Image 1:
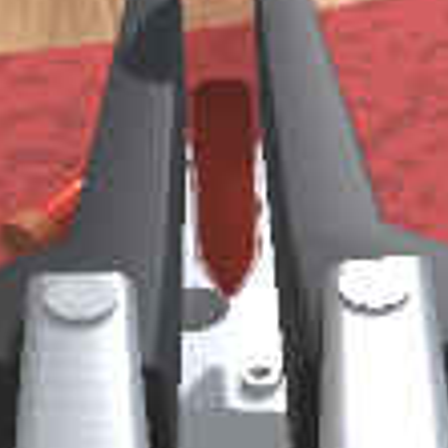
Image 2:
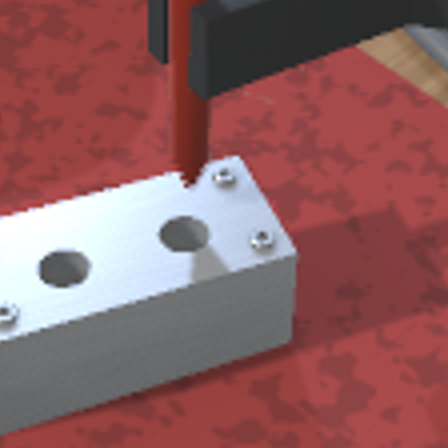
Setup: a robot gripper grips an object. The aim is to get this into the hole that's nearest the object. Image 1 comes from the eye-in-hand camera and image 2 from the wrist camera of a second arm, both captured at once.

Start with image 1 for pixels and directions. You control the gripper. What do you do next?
Tilt the object's top 3.4° to the left and 3.0° further from the camera, pivoting on its bottom. Move the object 5 mm to the left and 6 mm further from the camera. Then guide it straight in.
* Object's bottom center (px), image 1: (229, 296)
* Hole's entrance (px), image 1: (190, 309)
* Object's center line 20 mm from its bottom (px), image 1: (225, 179)
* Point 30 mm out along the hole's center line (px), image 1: (165, 133)
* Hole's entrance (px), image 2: (184, 234)
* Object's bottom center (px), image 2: (190, 187)
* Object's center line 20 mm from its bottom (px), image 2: (191, 109)
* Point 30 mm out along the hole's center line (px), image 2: (185, 126)
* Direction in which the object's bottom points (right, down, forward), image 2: [-0.11, 0.78, 0.62]
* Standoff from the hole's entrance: 6 mm
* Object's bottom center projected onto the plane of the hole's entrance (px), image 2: (190, 207)
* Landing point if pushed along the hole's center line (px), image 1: (233, 329)
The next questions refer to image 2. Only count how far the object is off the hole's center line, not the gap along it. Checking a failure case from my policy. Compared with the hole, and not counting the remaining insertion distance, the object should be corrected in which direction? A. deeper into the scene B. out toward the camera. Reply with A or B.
B
